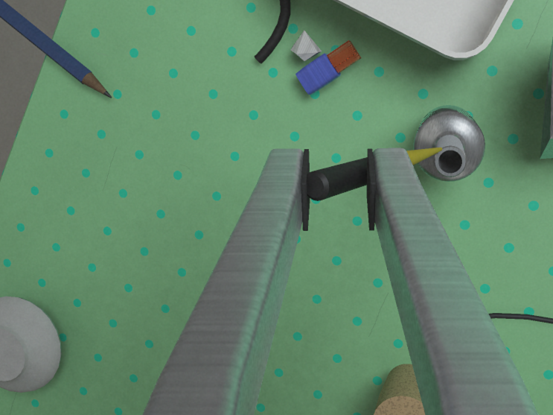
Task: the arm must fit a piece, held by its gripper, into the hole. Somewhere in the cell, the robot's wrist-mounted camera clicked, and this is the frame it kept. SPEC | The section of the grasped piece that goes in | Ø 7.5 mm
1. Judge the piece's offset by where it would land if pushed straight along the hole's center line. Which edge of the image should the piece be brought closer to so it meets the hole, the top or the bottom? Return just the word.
bottom

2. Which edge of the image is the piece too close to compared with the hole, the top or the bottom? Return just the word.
top

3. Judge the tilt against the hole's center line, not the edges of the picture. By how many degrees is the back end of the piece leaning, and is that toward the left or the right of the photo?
21.2°, toward the left.

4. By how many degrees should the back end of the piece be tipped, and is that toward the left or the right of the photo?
21.2°, toward the right.

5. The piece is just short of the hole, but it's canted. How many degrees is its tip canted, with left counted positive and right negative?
-21.2°

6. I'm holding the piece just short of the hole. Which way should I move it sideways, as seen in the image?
Right.
